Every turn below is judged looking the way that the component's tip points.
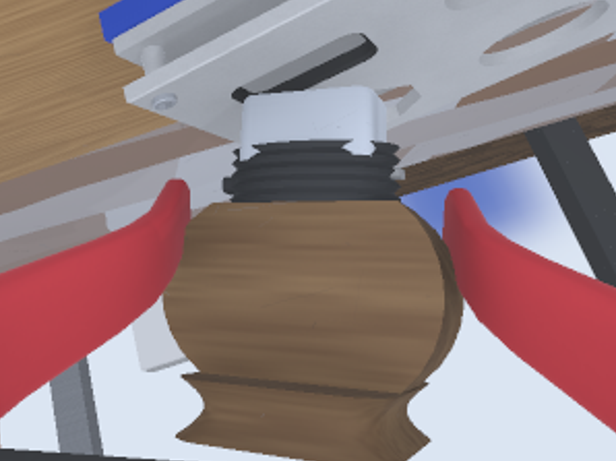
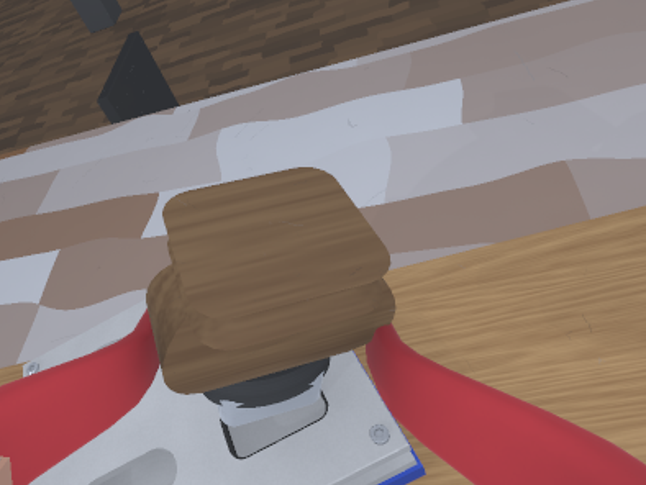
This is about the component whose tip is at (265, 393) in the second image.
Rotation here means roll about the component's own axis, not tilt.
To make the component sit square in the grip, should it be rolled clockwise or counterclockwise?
Clockwise
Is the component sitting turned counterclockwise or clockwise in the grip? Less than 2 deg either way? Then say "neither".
Counterclockwise
